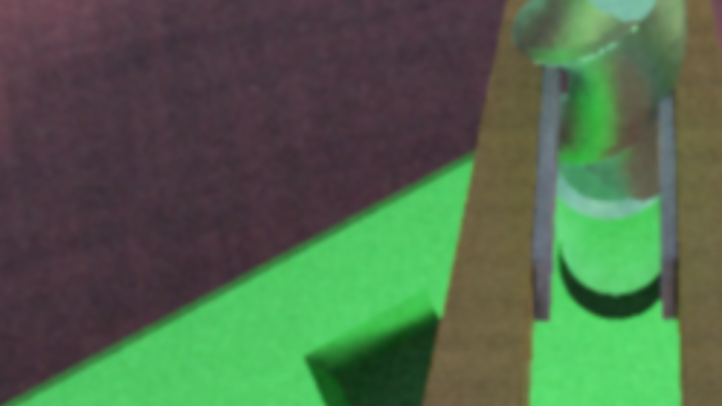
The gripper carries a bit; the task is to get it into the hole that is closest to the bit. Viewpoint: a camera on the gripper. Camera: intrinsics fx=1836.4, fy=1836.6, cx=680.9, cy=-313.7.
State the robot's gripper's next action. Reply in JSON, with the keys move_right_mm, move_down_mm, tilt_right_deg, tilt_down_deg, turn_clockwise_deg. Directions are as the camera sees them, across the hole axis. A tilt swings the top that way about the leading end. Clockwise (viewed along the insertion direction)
{"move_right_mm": 0.0, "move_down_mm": 0.6, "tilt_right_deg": 0, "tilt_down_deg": 0, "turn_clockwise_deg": 0}

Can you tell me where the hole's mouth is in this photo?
(617, 258)

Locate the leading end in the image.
(616, 238)

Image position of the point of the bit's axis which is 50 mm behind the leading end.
(608, 138)

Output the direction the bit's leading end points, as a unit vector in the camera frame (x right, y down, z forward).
[-0.02, 0.44, 0.90]

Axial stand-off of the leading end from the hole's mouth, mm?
Hard to tell from nearly end-on: roughly 0 to 14 mm. A side view would help.

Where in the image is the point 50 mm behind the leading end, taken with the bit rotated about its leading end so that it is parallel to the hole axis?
(610, 138)

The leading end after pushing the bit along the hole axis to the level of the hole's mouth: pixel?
(617, 252)
